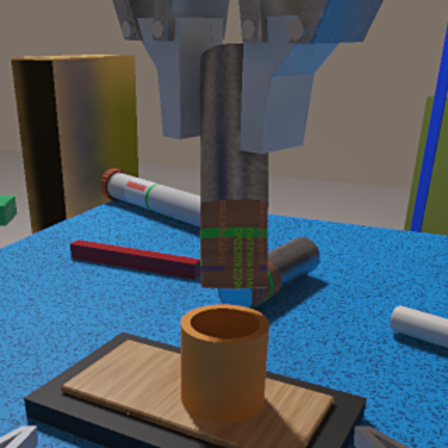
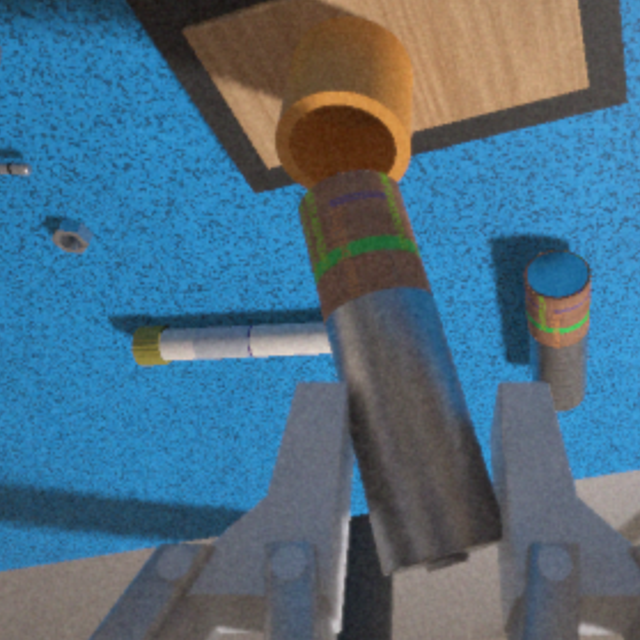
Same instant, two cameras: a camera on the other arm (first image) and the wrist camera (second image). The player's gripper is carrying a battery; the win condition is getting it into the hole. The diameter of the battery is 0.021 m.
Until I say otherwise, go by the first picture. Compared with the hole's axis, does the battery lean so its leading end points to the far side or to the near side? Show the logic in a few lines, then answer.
If it were straight, the battery would be seen about 68° from end-on
It's seen about 89° from end-on
Its back end leans 89 - 68 = 21° to the far side, so its leading end points to the near side
Answer: near side
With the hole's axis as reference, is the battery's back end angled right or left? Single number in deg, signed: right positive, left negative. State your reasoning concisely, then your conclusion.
Leading end at [234, 288]
50 mm back along its center line: [234, 124]
If it were straight, that would be at [241, 119]
The difference has a component of 6.0 px left
At about 3.45 px/mm, that's 6.0 / 3.45 = 1.7 mm
Its back end leans asin(1.7 / 50) = 2° that way, so its leading end points right
Answer: -2
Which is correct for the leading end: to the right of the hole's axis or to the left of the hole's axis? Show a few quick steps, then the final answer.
Leading end at [234, 288], hole at [225, 322]
Gap along the axis ≈ 9.7 mm
Pushed straight in, it lands at [232, 316]
Its miss has a component of 7.5 px right
Scale that way ≈ 3.15 px/mm
Offset = 7.5 / 3.15 = 2.4 mm
Answer: right
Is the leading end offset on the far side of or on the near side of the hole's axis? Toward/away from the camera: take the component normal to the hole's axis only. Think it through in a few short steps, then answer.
The first picture: leading end at [234, 288], hole at [225, 322]
The second picture: leading end at [349, 201], hole at [343, 150]
Let g be the gap along the axis, d the offset away from the first picture's camera, and s the offset to the right in the first picture
s ≈ 2.4 mm
In the first picture it looks 10.8 mm out along the axis: 0.9 g + 0.43 d = 10.8
In the second picture it looks 2.5 mm across the axis (right is positive): 0.8 d - 0.6 s = 2.5
Solving: g = 9.6 mm, d = 4.9 mm
Answer: far side
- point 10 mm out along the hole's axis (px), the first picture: [226, 293]
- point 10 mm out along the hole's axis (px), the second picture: [339, 182]
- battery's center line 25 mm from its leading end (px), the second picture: [379, 310]
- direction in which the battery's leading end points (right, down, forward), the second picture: [-0.27, -0.88, 0.40]
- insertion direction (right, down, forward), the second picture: [0.00, -0.77, 0.64]
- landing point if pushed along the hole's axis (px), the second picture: [352, 170]
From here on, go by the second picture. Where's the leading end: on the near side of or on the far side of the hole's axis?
far side
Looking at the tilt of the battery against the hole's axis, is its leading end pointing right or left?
left
